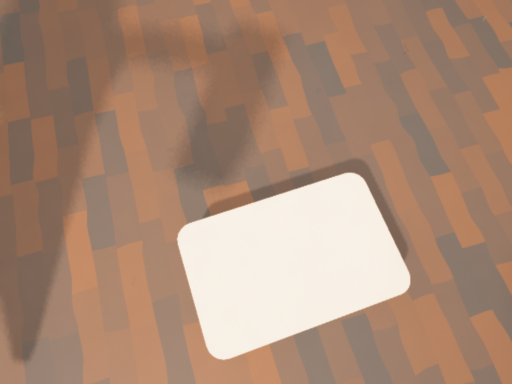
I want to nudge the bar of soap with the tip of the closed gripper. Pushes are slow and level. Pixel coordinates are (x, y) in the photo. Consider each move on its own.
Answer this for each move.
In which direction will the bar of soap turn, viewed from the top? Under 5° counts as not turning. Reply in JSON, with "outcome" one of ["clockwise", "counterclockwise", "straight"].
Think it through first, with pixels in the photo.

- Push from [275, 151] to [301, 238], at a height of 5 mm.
Center of mass: [289, 263]
Looking along the push, its line passes 10 mm left of the center of mass.
Pushing on the left turns it clockwise.
Answer: {"outcome": "clockwise"}

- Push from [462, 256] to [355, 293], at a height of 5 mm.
Center of mass: [289, 263]
Looking along the push, its line passes 21 mm left of the center of mass.
Pushing on the left turns it clockwise.
Answer: {"outcome": "clockwise"}

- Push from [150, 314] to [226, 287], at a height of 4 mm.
Center of mass: [289, 263]
The line of the push goes through the center of mass.
That leaves almost no lever to turn it.
Answer: {"outcome": "straight"}
